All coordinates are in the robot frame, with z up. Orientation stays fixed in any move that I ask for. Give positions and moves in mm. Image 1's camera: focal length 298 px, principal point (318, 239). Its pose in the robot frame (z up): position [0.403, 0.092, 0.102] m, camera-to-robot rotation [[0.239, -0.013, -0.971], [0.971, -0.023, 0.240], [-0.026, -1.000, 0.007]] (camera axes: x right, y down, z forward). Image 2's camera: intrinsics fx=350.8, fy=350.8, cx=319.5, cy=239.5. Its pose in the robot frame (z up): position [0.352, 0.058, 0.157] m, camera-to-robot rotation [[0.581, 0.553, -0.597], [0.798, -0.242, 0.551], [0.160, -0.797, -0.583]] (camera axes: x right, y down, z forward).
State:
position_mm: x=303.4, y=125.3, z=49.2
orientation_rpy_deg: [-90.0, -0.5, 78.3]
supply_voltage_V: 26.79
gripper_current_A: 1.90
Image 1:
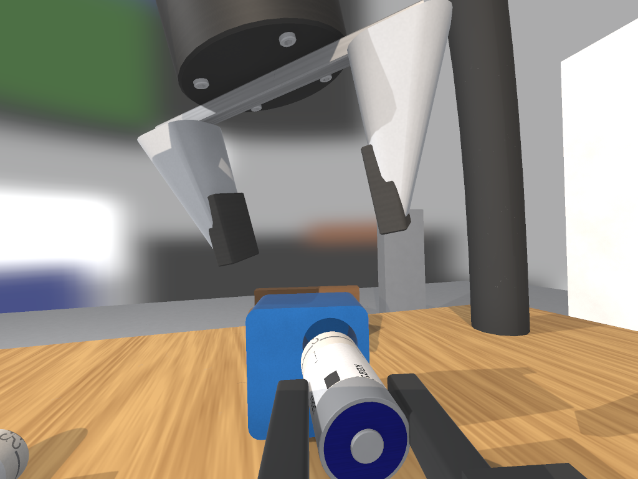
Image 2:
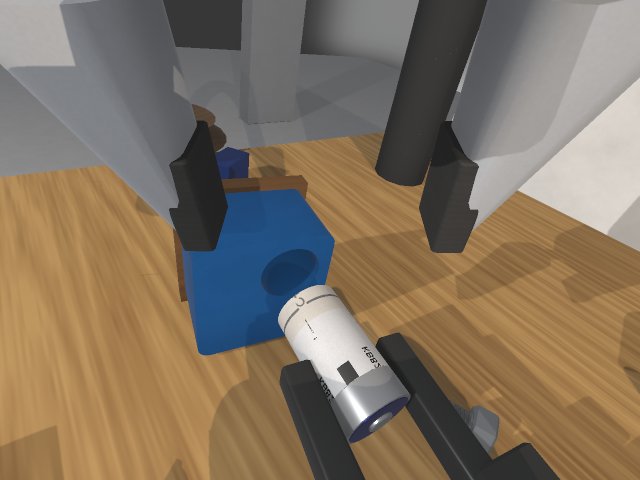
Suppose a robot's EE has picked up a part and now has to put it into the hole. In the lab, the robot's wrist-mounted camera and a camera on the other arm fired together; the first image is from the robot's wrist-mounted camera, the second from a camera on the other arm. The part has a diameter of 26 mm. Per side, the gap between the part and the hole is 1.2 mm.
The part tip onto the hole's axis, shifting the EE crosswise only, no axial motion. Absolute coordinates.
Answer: x=303.7, y=126.9, z=47.9
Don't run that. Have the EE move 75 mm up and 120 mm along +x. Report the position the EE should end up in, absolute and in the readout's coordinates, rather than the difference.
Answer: x=423.4, y=125.3, z=124.2
